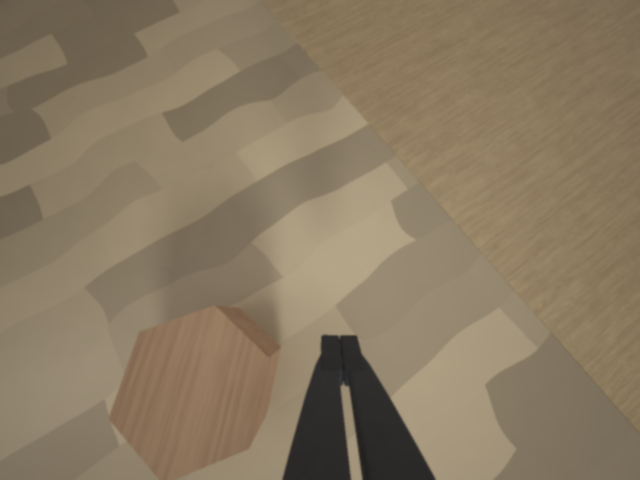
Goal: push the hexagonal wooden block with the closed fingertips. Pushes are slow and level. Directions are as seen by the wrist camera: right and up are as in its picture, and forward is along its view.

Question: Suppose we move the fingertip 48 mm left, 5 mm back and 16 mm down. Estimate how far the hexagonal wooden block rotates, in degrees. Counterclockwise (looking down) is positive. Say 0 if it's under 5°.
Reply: 0

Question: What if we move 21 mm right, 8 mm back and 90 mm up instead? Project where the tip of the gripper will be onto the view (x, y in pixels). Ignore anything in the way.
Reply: (389, 141)

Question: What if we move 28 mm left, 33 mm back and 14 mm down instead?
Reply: (262, 419)

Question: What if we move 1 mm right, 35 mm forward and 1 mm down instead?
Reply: (336, 320)

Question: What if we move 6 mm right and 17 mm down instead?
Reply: (352, 377)

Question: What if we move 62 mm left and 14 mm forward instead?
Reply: (216, 331)

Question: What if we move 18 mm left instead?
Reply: (299, 341)
